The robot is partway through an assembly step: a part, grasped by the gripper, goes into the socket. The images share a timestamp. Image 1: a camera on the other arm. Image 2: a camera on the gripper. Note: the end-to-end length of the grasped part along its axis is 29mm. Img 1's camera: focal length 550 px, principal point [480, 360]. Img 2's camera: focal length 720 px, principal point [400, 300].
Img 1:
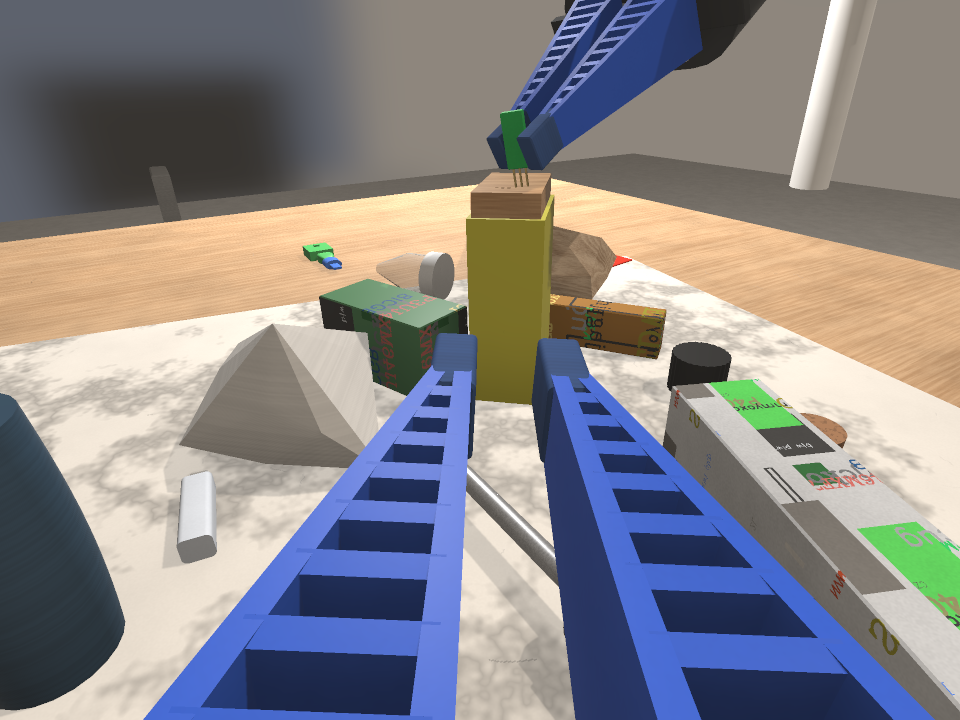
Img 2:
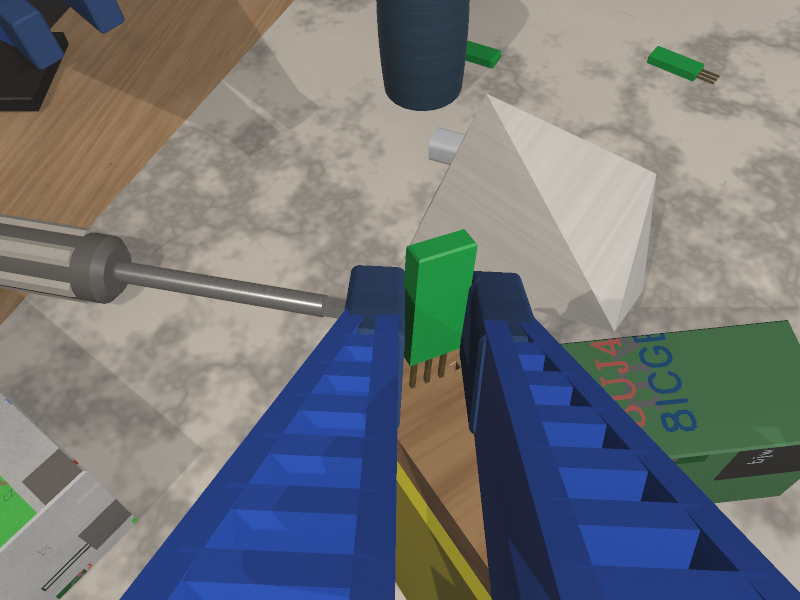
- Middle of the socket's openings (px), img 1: [502, 187]
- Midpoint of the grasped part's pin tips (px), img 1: [522, 186]
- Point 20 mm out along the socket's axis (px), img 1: [502, 136]
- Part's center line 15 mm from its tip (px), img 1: [516, 149]
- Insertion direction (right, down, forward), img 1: [0.02, 0.89, 0.46]
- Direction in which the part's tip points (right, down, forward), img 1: [0.18, 0.84, 0.51]
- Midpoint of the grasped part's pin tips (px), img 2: [426, 381]
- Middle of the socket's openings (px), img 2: [467, 358]
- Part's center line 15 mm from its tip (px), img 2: [433, 317]
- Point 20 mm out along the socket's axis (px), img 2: [475, 286]
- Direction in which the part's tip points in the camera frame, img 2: [-0.04, 0.69, 0.72]
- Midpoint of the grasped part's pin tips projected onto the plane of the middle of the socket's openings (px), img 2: [426, 382]
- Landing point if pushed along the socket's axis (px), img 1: [522, 188]
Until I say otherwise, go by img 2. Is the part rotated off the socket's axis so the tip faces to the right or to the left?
Left
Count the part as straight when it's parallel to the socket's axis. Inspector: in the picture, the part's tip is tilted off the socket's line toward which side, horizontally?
Left
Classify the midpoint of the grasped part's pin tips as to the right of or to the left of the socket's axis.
Left
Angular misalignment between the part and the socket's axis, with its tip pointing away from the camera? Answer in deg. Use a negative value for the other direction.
-9
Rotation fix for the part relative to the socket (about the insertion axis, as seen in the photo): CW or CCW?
CCW
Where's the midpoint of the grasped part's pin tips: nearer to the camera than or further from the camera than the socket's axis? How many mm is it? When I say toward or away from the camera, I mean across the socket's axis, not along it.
Nearer, 4.9 mm
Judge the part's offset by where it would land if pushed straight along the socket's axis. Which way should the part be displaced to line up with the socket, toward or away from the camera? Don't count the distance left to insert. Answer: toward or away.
away
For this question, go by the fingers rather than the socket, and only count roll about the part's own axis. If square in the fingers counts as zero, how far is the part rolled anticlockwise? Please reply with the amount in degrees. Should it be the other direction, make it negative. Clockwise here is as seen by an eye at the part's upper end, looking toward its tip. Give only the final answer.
+28
